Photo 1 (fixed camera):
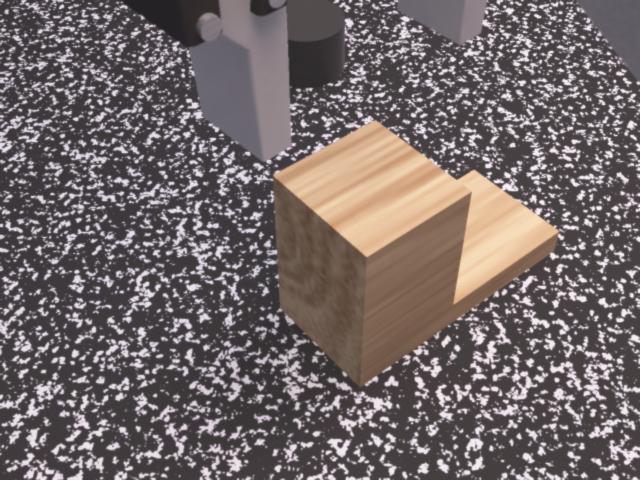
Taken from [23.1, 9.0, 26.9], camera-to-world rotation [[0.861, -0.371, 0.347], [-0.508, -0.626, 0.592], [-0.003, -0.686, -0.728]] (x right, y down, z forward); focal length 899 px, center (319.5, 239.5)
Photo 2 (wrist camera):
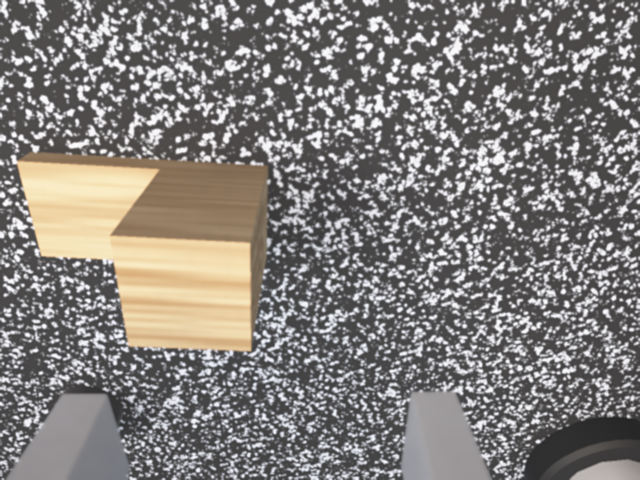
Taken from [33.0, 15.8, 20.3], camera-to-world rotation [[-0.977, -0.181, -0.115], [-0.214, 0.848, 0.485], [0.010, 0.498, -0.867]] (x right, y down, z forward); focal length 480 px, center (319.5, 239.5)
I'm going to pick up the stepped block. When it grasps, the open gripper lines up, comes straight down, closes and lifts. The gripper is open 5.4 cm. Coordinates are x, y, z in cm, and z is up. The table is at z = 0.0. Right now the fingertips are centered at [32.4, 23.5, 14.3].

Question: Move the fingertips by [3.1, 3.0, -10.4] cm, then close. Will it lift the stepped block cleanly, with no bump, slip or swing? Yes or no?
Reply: Yes
